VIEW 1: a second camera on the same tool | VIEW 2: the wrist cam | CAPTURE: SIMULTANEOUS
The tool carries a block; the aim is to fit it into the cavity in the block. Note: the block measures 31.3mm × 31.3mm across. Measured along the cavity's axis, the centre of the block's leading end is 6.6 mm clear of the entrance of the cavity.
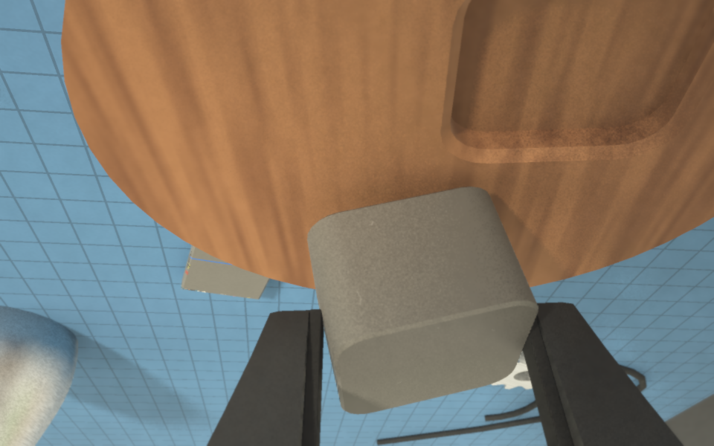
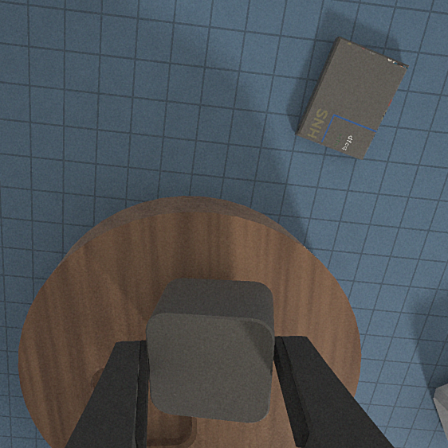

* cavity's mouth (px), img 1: [580, 79]
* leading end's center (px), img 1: [398, 250]
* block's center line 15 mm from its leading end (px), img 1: [421, 324]
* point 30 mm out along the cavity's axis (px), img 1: [631, 269]
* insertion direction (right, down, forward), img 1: [-0.02, -0.85, 0.53]
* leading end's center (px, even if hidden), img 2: [217, 327]
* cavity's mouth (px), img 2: [142, 410]
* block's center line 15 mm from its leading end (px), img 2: [211, 355]
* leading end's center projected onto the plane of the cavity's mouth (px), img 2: [214, 317]
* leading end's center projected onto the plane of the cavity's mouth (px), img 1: [396, 219]
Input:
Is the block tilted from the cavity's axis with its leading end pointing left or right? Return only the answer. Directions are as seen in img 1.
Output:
left
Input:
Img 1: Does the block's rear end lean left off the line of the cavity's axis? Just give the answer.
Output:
no
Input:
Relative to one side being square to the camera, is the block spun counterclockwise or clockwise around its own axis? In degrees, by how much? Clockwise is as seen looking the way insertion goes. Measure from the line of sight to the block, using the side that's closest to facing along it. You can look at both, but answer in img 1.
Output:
clockwise, 10°
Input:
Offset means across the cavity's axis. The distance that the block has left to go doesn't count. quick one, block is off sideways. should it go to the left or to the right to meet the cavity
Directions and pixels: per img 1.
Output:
to the right
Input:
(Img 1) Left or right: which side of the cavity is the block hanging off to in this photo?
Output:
left
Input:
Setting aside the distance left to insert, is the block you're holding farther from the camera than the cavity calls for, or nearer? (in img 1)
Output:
Farther
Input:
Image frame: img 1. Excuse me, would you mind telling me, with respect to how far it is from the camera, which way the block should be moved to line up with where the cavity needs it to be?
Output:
Nearer the camera
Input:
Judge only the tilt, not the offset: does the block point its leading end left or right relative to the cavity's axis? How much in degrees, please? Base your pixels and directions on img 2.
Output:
right, 12°
